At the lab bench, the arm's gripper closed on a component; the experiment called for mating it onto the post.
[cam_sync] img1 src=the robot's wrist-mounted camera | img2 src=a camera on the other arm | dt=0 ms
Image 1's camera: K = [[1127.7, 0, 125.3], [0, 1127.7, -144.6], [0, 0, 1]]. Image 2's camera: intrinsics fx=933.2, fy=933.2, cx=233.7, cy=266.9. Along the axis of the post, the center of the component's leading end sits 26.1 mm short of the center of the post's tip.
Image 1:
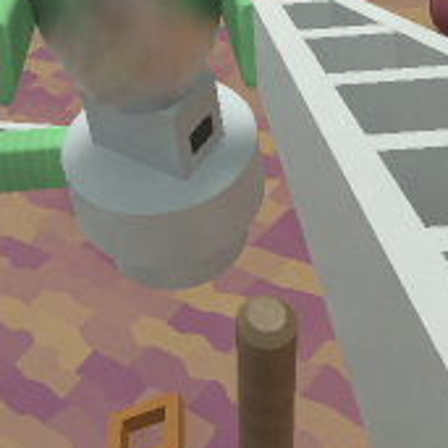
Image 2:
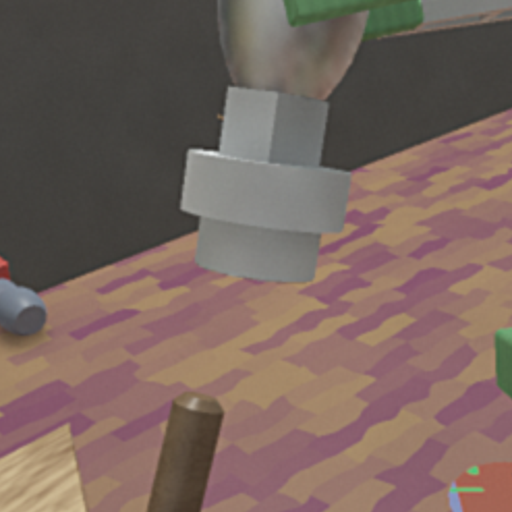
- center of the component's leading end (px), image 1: [178, 234]
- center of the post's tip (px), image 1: [266, 314]
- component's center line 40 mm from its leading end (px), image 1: [133, 23]
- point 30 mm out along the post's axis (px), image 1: [267, 195]
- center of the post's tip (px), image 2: [201, 396]
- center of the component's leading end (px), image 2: [254, 270]
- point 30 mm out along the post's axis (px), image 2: [237, 243]
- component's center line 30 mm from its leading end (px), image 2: [279, 98]
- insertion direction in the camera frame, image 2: [-0.23, 0.97, 0.03]
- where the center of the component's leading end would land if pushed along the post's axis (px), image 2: [219, 414]
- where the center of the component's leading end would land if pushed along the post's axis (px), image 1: [184, 335]
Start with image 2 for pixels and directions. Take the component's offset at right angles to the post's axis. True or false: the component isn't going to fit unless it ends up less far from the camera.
False
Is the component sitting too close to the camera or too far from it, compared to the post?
Too close
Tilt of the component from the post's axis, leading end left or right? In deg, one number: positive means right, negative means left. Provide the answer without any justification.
5
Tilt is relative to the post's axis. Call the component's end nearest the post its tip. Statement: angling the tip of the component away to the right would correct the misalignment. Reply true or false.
false
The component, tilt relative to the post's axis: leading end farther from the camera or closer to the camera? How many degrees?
farther, 7°
